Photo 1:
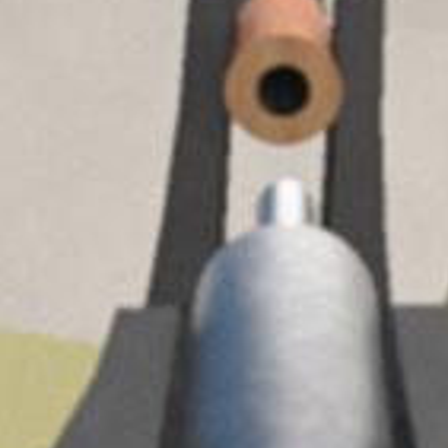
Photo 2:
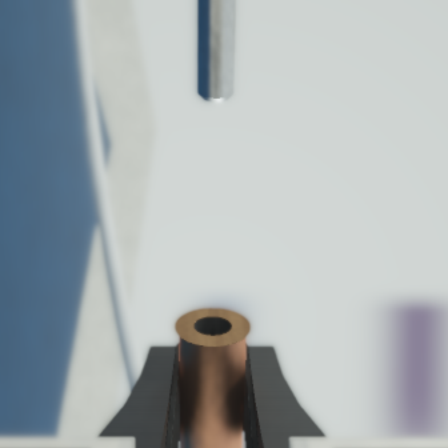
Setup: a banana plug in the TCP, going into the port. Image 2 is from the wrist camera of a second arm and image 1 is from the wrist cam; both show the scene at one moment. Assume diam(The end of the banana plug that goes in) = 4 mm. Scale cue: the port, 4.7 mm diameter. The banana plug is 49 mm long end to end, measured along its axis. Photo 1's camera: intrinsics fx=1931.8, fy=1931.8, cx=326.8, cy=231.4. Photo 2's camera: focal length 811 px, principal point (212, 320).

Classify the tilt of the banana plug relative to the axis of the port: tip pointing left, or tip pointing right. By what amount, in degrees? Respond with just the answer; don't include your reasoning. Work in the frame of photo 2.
0.0 degrees
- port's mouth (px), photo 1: (283, 90)
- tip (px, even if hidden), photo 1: (284, 205)
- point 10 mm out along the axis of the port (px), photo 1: (283, 127)
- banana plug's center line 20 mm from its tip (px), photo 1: (285, 319)
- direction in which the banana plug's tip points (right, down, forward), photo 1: [-0.02, -0.35, 0.94]
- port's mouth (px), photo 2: (212, 326)
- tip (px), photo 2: (215, 99)
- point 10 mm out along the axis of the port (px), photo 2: (213, 252)
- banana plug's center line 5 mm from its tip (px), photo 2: (216, 50)
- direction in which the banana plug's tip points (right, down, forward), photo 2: [-0.01, 0.87, 0.50]
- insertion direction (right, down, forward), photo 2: [-0.01, 0.87, 0.50]
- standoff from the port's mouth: 28 mm
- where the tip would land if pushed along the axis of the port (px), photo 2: (212, 326)
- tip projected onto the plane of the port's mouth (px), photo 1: (283, 90)
